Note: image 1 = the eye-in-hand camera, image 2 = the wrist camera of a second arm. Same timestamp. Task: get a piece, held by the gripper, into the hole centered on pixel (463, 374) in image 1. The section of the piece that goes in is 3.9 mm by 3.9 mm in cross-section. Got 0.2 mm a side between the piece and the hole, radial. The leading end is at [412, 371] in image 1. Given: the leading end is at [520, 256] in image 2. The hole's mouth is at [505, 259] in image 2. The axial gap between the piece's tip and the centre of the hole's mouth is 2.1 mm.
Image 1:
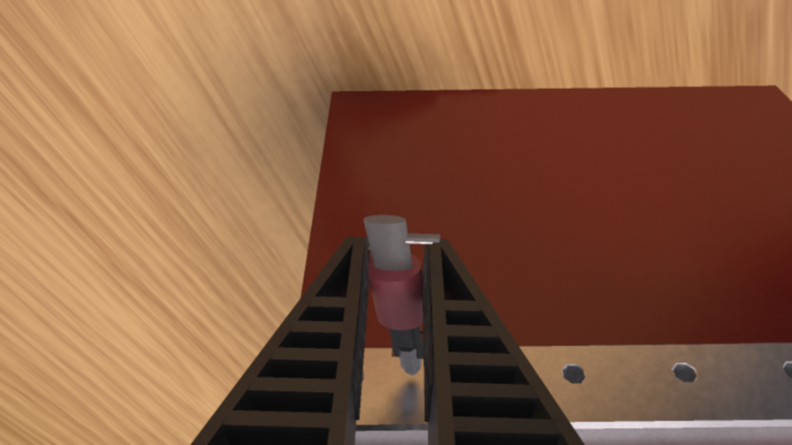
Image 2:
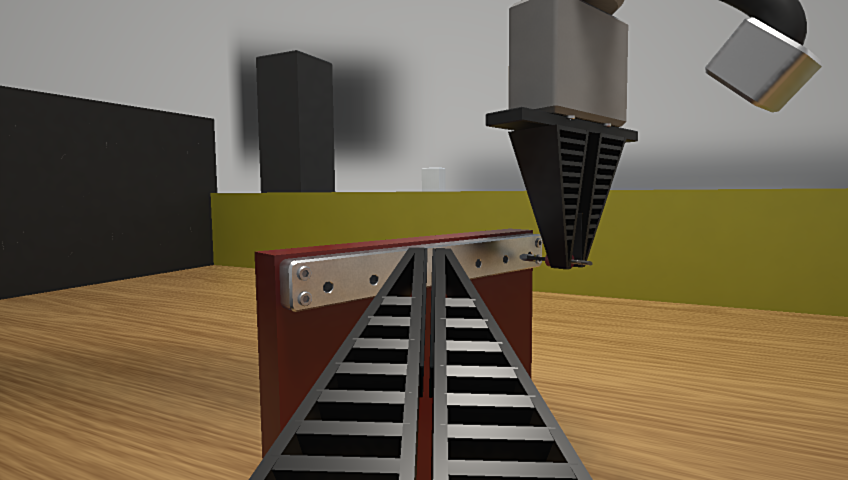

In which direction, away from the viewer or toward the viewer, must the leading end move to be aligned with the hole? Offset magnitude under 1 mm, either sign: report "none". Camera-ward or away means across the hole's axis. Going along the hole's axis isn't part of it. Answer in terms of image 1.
Away
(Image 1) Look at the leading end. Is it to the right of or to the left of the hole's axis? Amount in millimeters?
10 mm left
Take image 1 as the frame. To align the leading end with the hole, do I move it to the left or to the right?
Right
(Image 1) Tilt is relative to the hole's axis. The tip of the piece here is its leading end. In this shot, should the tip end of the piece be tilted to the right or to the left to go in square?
It should be tilted to the left.
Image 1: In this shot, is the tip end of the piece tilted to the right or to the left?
It's tilted to the right.
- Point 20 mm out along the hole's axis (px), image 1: [469, 309]
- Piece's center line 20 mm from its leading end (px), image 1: [400, 305]
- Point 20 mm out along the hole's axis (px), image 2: [536, 262]
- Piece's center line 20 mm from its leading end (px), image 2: [553, 259]
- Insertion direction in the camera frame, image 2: [-0.68, -0.06, 0.73]
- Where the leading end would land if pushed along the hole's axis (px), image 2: [517, 256]
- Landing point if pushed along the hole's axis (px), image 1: [412, 377]
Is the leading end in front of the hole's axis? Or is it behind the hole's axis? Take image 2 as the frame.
Behind
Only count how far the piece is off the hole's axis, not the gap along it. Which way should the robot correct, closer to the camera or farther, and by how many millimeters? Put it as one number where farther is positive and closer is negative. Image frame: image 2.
-10 mm
